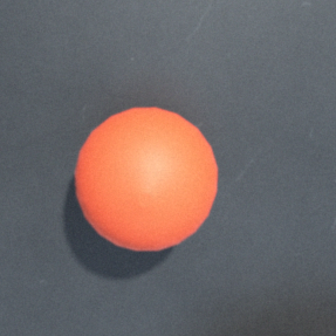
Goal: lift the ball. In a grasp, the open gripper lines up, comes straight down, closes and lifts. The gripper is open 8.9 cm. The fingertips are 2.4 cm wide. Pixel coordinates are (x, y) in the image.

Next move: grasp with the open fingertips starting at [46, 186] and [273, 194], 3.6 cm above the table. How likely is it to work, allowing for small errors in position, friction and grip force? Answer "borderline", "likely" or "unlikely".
borderline
